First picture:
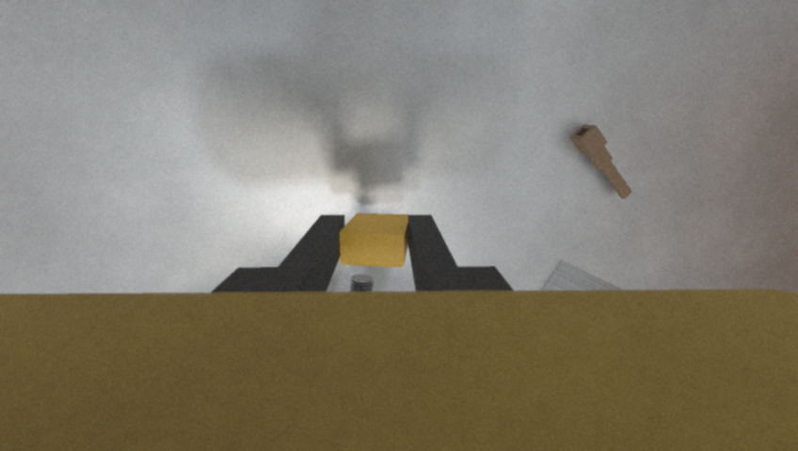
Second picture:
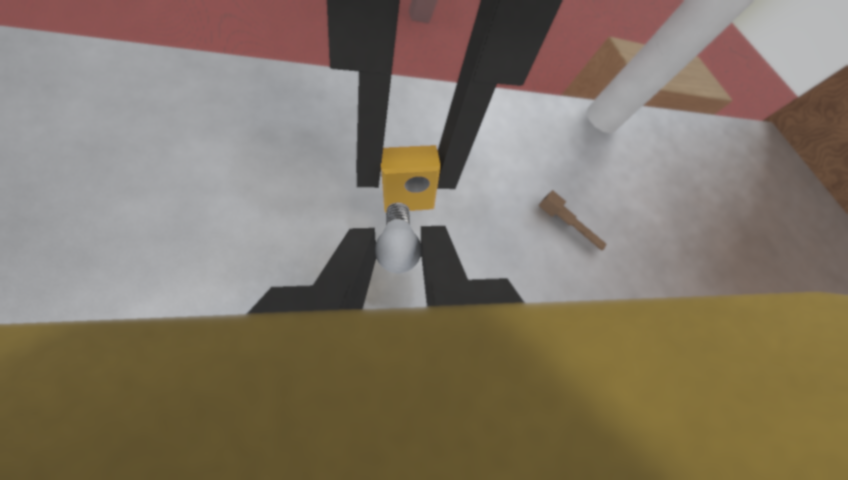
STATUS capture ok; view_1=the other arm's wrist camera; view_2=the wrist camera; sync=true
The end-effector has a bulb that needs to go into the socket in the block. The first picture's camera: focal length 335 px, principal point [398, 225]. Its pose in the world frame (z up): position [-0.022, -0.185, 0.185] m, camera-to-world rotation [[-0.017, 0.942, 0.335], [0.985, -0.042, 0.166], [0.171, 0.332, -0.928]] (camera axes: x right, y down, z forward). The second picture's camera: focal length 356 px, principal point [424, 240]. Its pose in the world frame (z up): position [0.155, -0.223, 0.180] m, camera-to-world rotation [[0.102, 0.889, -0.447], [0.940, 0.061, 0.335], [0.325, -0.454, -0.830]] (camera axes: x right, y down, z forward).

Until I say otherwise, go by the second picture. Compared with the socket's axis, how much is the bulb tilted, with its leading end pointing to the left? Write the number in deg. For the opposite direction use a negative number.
-3
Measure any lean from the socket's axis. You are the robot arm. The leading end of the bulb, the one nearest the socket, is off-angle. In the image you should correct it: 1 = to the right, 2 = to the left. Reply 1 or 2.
2
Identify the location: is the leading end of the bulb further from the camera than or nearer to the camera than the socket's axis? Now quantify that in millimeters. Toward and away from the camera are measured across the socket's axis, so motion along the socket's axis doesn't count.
3.0 mm further
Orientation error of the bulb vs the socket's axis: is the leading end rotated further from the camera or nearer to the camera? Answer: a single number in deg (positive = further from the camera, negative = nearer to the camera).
10
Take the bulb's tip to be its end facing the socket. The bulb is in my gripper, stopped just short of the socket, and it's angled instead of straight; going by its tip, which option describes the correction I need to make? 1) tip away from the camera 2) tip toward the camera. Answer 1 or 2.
2
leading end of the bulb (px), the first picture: [362, 277]
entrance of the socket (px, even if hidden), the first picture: [382, 258]
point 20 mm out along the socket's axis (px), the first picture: [383, 295]
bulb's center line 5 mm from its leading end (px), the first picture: [361, 286]
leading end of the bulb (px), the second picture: [397, 210]
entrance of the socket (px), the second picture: [417, 184]
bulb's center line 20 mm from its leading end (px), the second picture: [398, 240]
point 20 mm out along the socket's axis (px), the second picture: [421, 216]
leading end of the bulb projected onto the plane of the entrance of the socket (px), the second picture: [395, 190]
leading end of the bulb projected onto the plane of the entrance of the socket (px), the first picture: [361, 254]
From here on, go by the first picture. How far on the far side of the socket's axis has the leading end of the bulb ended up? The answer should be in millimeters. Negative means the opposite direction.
6.0
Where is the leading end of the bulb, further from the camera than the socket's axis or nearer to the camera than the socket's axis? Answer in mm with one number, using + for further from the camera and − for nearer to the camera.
6.0
